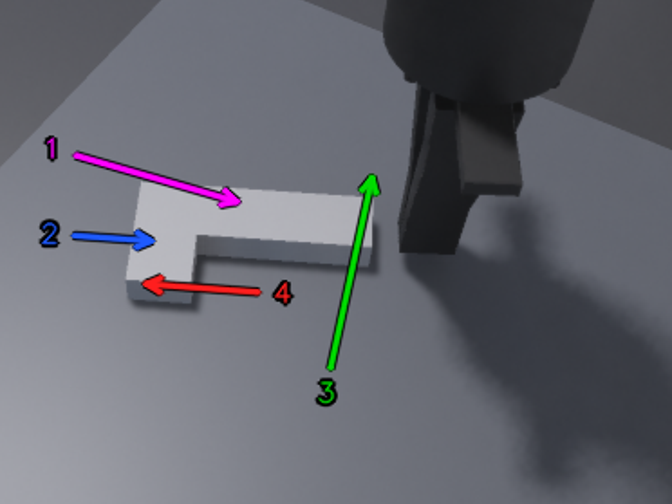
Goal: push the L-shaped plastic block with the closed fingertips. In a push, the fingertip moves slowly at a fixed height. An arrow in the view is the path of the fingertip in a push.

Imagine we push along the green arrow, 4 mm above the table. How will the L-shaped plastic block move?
It slides, and turns counterclockwise by about 40° (seen from above).
